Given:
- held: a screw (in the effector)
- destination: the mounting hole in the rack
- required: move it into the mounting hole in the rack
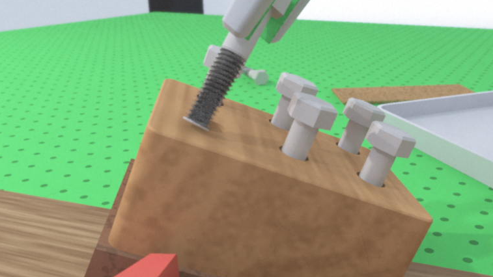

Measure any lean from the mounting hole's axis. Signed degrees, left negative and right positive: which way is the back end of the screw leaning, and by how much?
+8°

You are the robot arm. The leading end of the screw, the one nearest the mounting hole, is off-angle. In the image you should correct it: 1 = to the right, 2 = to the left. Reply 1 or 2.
1

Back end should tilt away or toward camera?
toward

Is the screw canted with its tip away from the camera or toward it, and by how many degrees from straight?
Tip toward the camera, 16°

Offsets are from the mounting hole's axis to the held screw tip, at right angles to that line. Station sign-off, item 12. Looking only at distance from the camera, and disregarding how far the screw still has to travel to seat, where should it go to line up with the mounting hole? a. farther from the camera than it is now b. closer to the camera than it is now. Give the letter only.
a

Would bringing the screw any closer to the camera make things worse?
Yes

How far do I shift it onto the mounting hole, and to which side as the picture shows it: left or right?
4 mm to the right
